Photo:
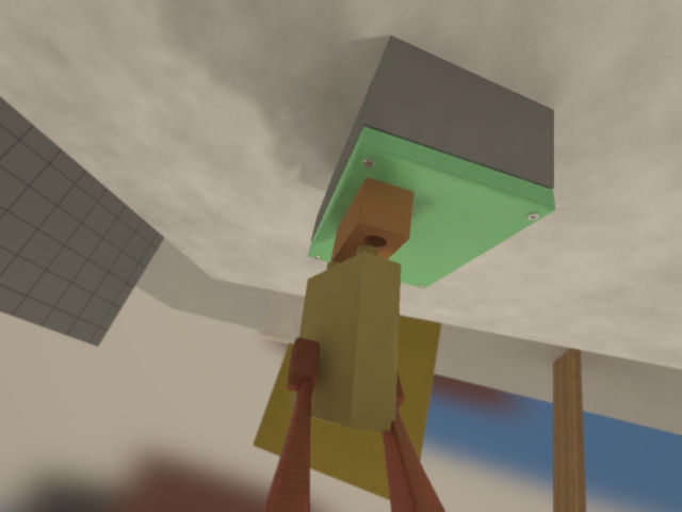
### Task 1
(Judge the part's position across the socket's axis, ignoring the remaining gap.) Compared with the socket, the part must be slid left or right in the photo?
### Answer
Right
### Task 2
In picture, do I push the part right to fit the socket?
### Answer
Yes
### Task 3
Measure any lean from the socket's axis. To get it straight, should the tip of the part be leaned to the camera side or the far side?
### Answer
Lean it 4° to the far side.
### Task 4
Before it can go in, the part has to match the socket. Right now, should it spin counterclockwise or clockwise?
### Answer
counterclockwise
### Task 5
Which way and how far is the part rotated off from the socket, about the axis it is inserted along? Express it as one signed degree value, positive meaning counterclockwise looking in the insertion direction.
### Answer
-16°
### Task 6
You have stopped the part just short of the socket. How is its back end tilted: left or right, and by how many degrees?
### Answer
Right, 4°
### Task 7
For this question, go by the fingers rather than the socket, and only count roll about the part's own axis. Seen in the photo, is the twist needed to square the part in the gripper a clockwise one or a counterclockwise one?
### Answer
It's a counterclockwise twist.
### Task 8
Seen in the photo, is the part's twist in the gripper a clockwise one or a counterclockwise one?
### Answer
It's a clockwise twist.
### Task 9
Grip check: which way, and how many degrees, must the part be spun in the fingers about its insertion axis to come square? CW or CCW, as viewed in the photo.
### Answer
CCW 17°
